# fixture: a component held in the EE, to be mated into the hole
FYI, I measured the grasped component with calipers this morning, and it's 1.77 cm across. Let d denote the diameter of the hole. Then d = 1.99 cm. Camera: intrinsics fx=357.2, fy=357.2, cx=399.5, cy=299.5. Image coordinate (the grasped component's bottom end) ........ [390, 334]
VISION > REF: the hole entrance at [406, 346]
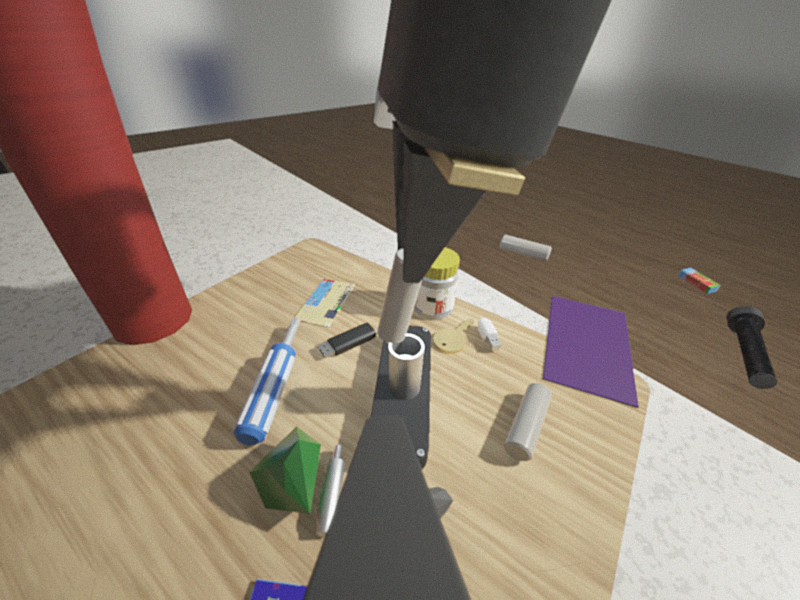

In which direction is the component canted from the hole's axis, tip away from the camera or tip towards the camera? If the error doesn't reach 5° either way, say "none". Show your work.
Tip at [390, 334]
30 mm back along its center line: [400, 296]
If it were straight, that would be at [391, 296]
The difference has a component of 1.2 px away from the camera
At about 1.08 px/mm, that's 1.2 / 1.08 = 1.1 mm
Its back end leans asin(1.1 / 30) = 2° that way, so its tip points towards the camera
Answer: none
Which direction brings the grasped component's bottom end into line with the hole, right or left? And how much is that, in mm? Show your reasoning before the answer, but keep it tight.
Tip at [390, 334], hole at [406, 346]
Gap along the axis ≈ 11.4 mm
Pushed straight in, it lands at [390, 347]
Its miss has a component of 15.9 px left
Scale that way ≈ 1.56 px/mm
Offset = 15.9 / 1.56 = 10.2 mm
Answer: Right, 10.2 mm
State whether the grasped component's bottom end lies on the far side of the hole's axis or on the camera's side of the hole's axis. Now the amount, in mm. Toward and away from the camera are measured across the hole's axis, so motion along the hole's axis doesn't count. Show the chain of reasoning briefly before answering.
Tip at [390, 334], hole at [406, 346]
Gap along the axis ≈ 11.4 mm
Pushed straight in, it lands at [390, 347]
Its miss has a component of 2.2 px towards the camera
Scale that way ≈ 1.13 px/mm
Offset = 2.2 / 1.13 = 1.9 mm
Answer: Camera's side, 1.9 mm
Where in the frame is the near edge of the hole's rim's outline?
[406, 357]
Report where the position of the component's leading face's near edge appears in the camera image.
[390, 343]
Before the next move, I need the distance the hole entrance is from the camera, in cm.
23.1 cm
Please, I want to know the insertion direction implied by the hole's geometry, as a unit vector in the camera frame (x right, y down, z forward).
[-0.03, 0.78, 0.62]
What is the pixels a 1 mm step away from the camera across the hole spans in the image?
1.1
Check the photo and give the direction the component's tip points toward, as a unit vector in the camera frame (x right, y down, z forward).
[-0.21, 0.79, 0.58]
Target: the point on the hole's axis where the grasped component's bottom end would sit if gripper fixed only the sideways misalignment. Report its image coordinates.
[407, 333]
